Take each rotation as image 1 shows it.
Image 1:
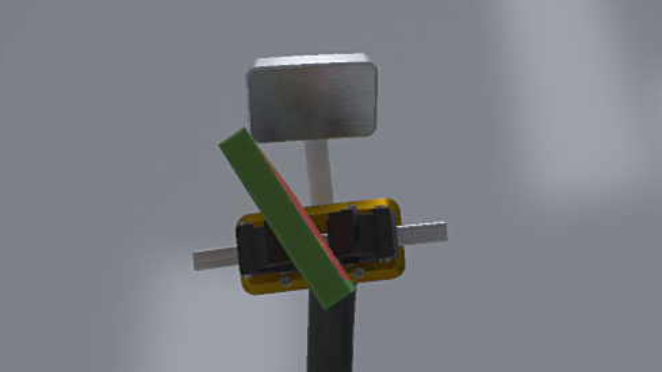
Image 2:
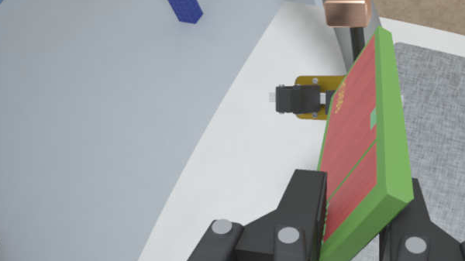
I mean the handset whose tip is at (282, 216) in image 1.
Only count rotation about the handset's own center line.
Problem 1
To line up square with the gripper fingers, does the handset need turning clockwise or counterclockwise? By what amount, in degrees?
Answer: Clockwise, 27.2 deg

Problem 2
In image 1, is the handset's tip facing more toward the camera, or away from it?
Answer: Toward

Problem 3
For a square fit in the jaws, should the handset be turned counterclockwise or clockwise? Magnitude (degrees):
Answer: Clockwise, 27.2 deg

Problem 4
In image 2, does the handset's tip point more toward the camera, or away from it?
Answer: Away
